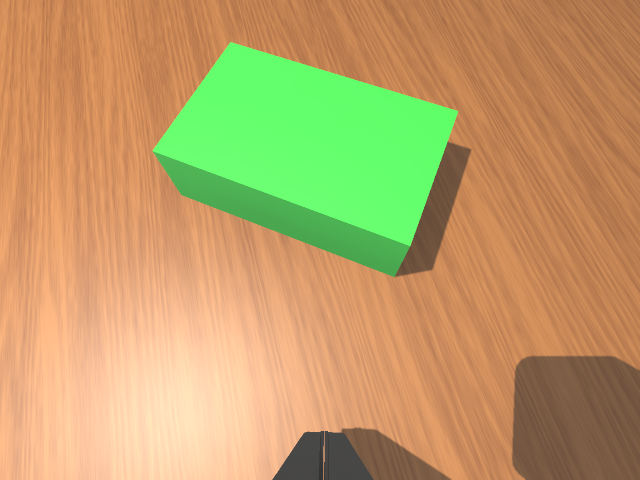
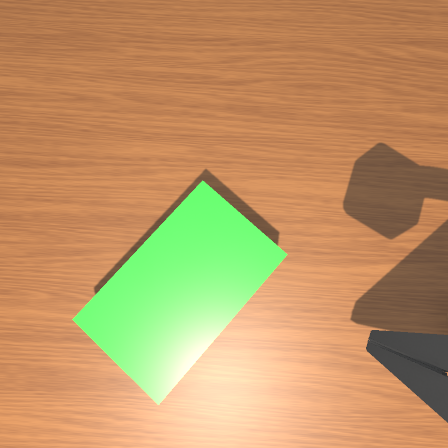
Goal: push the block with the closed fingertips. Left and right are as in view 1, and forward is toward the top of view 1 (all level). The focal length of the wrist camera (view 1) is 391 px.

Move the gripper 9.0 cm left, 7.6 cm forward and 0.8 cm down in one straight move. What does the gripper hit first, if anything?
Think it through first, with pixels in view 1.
Path of the gripper's tip: (324, 438) to (91, 218)
Height above the table: 2.5 cm to 1.7 cm
Nothing is in the way.
Answer: Nothing
